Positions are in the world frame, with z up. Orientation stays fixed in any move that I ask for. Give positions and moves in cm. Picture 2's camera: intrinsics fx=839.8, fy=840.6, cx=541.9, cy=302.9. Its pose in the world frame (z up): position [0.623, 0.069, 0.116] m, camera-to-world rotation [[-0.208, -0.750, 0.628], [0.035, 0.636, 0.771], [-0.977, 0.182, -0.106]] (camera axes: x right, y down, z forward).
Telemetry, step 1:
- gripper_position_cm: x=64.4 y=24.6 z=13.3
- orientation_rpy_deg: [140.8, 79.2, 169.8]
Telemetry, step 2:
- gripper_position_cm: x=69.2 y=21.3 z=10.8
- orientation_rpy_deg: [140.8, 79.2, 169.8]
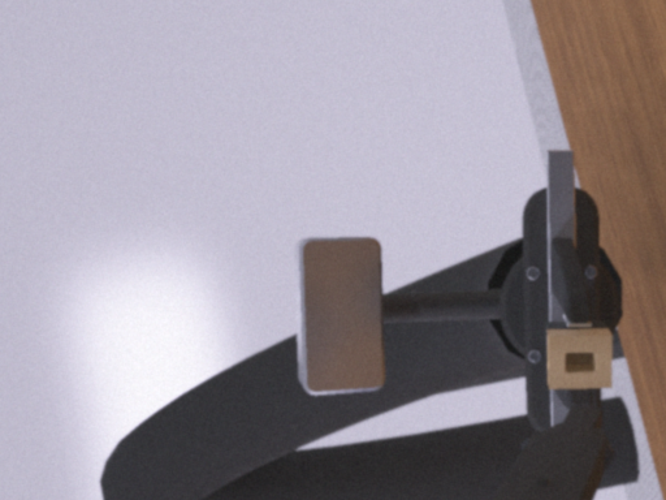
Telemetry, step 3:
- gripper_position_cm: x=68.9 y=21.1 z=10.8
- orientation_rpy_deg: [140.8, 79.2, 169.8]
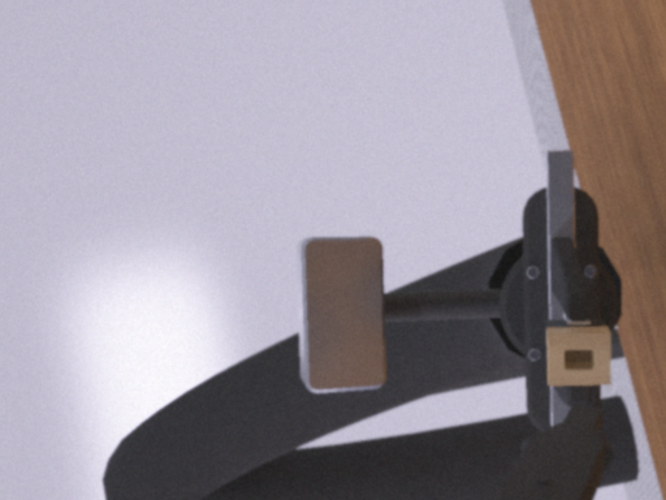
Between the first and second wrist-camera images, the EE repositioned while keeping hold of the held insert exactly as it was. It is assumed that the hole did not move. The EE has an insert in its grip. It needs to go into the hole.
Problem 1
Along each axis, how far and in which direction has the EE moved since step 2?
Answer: x=-0.3 y=-0.2 z=0.0
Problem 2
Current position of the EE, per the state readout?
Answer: x=68.9 y=21.1 z=10.8
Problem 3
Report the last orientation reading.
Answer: [140.8, 79.2, 169.8]
